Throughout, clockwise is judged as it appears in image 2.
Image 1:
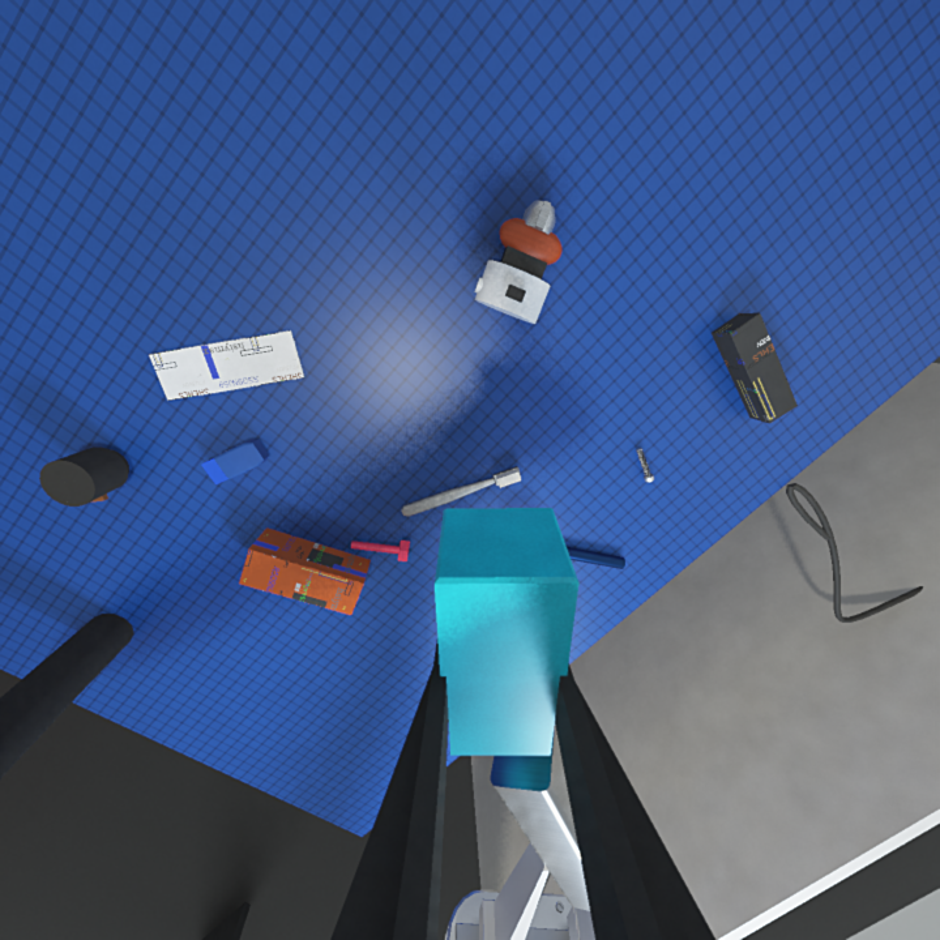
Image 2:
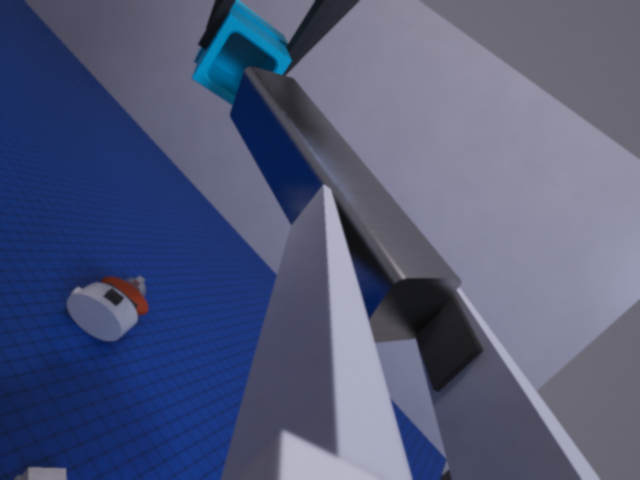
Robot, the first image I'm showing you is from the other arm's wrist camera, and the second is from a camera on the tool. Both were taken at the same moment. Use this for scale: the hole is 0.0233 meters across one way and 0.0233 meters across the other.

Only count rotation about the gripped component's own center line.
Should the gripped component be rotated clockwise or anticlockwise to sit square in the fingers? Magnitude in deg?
clockwise, 14.9°
